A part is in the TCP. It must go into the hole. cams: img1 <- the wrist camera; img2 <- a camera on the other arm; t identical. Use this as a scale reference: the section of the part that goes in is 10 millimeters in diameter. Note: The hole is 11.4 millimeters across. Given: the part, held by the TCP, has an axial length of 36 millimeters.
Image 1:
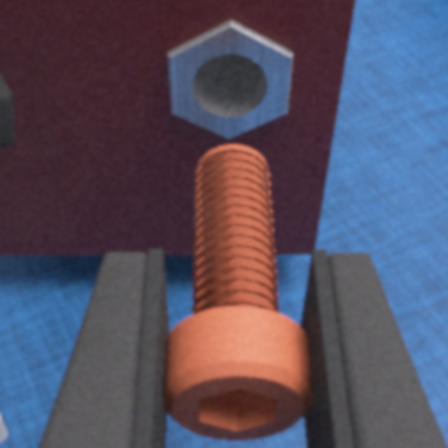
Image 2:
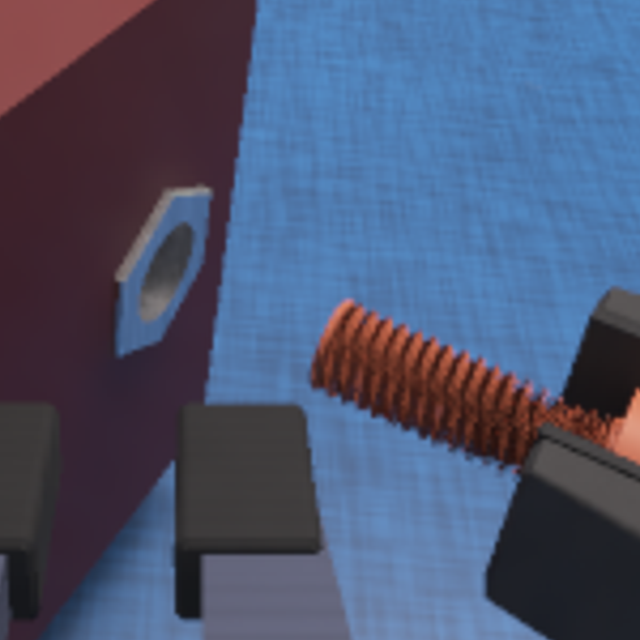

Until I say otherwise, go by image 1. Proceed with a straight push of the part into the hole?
Yes. It's lined up and straight, so push it straight in.
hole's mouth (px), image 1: (230, 86)
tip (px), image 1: (232, 171)
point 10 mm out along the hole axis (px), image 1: (231, 129)
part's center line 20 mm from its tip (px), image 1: (234, 289)
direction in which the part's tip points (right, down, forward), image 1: [0.00, -0.76, 0.65]
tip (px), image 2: (329, 343)
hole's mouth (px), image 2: (166, 272)
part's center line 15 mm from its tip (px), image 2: (470, 407)
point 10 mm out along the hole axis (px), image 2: (249, 309)
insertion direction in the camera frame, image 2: [-0.87, -0.34, 0.36]
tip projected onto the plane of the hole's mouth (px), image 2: (166, 270)
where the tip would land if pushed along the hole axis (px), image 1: (229, 85)
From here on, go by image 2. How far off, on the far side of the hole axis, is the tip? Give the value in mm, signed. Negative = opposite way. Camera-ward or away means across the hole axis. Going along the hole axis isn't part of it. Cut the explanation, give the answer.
-0.2
